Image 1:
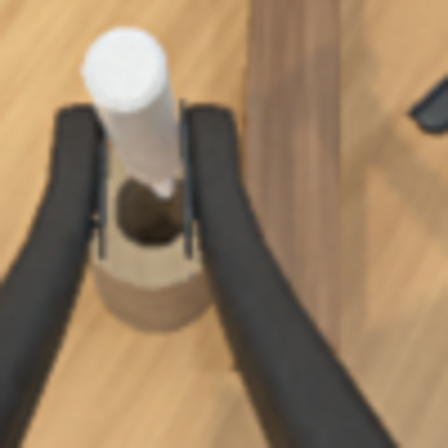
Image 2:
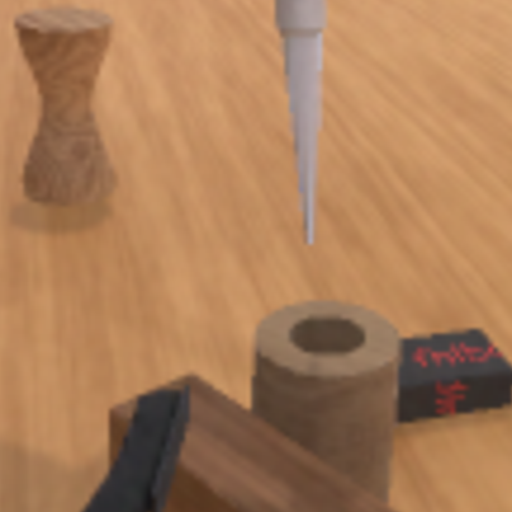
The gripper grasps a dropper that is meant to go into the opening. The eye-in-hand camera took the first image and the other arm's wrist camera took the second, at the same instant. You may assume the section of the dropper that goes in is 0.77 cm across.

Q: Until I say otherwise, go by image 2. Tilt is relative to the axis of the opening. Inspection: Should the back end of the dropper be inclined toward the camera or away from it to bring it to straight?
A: The back end should be inclined 7° toward the camera.

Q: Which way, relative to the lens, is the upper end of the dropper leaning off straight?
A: Away from the lens

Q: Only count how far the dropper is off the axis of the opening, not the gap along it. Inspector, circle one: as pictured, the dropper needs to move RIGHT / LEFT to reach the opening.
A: Right

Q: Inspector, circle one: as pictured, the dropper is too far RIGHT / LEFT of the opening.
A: Left
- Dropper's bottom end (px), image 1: (166, 193)
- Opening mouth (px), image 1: (152, 208)
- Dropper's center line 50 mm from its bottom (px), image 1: (148, 140)
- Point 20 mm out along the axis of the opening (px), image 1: (150, 176)
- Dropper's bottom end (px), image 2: (310, 242)
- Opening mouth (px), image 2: (327, 335)
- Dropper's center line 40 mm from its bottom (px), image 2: (301, 37)
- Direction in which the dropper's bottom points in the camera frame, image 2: [0.03, 0.98, 0.21]
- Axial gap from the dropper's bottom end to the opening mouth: 20.2 mm
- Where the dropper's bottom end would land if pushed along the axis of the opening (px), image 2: (305, 334)
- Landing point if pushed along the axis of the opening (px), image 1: (168, 224)

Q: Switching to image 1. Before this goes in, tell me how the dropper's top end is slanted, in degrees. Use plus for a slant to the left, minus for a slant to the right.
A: +3°

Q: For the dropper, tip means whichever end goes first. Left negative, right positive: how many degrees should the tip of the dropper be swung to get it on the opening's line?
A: -3°
